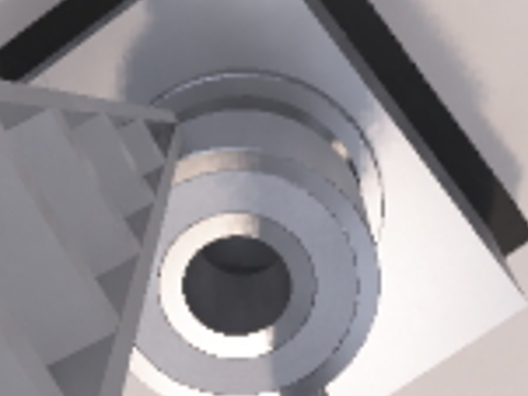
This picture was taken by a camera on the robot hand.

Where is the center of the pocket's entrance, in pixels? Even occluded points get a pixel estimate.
[243, 210]
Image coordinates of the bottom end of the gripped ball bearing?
[242, 231]
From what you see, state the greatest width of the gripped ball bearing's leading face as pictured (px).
250 px
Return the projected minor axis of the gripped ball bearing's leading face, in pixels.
234 px
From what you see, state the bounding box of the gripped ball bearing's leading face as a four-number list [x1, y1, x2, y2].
[116, 109, 367, 345]
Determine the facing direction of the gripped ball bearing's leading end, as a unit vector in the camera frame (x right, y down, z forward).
[-0.01, -0.20, 0.98]
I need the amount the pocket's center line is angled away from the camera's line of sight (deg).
24°
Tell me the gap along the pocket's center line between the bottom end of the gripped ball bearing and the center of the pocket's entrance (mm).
8.5 mm
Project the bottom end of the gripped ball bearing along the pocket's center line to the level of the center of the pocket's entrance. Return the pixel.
[244, 210]
